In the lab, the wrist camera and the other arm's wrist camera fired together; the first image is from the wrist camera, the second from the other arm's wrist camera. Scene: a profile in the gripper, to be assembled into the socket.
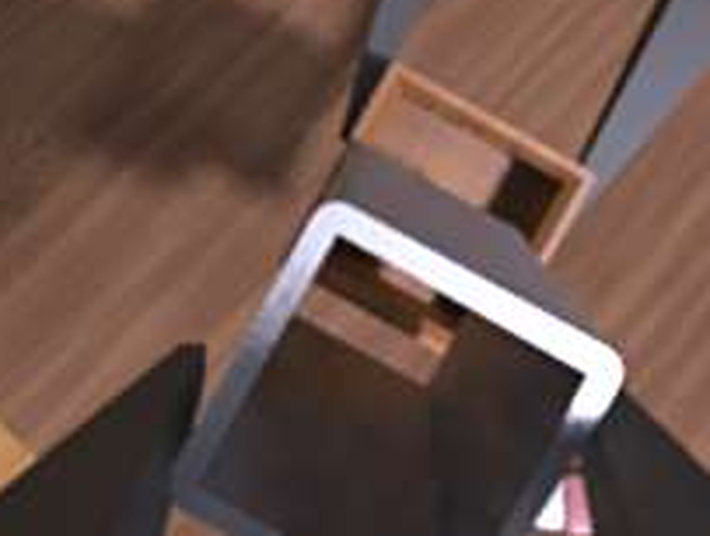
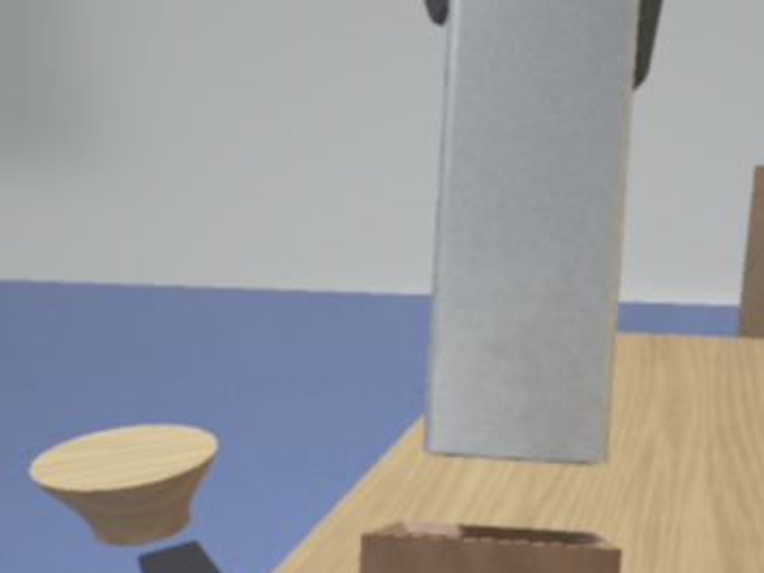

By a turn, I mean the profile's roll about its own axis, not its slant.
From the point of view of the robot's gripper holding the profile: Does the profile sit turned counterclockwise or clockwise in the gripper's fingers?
clockwise
